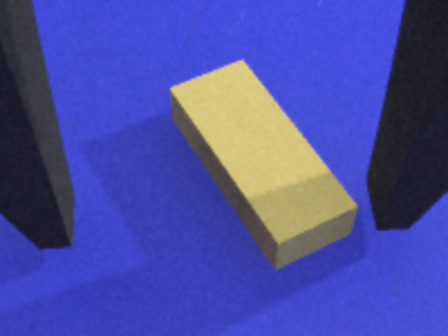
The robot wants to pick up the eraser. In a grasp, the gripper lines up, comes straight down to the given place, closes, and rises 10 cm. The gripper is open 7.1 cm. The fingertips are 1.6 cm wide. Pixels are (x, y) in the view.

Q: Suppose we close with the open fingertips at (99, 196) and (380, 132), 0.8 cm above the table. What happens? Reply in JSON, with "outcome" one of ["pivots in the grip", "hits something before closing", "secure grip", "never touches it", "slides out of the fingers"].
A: {"outcome": "secure grip"}
